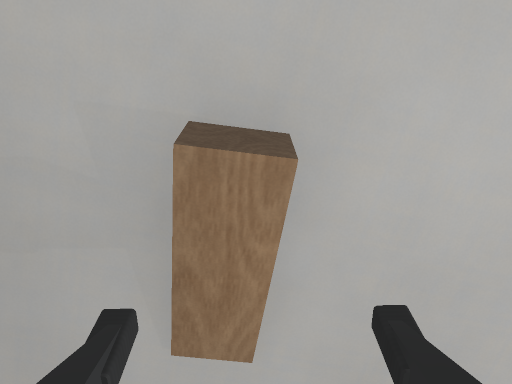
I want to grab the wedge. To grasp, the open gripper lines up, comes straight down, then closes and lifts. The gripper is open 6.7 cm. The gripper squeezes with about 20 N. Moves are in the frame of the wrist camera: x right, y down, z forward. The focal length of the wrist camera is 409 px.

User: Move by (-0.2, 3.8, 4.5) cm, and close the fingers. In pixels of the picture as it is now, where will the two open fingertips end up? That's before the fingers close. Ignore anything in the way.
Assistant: (166, 380) and (335, 378)

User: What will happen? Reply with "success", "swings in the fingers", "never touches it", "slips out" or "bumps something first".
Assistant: never touches it
